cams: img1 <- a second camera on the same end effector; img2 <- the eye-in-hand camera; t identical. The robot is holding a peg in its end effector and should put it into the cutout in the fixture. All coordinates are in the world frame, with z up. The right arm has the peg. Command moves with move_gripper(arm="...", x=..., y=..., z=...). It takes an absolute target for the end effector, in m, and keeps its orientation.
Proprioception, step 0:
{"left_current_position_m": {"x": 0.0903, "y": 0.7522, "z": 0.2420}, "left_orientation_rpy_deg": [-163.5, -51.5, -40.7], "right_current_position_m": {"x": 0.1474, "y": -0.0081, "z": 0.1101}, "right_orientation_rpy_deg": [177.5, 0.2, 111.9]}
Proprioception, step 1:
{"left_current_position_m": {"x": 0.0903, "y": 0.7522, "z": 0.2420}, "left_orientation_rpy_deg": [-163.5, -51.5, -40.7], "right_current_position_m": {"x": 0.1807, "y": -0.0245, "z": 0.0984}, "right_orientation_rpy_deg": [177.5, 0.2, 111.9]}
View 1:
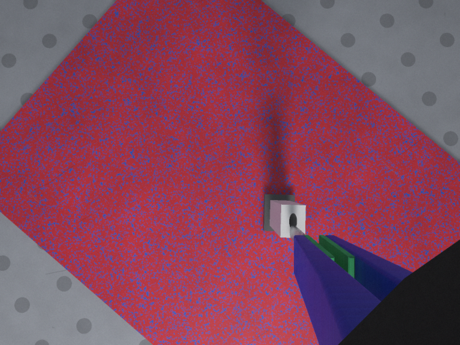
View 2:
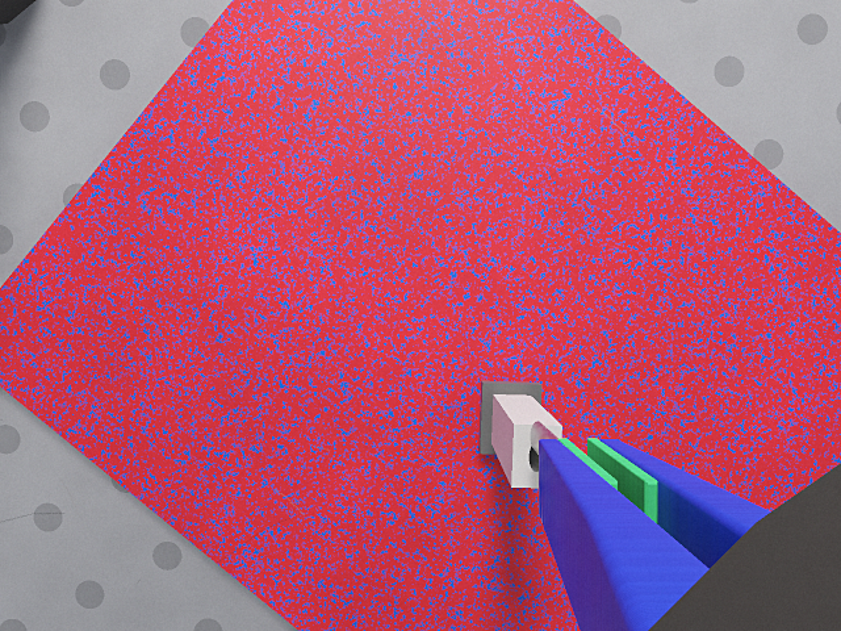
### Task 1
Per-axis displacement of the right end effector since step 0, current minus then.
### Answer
{"x": 0.0333, "y": -0.0164, "z": -0.0117}

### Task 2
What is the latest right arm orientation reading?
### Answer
[177.5, 0.2, 111.9]

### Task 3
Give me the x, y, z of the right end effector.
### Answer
{"x": 0.1807, "y": -0.0245, "z": 0.0984}
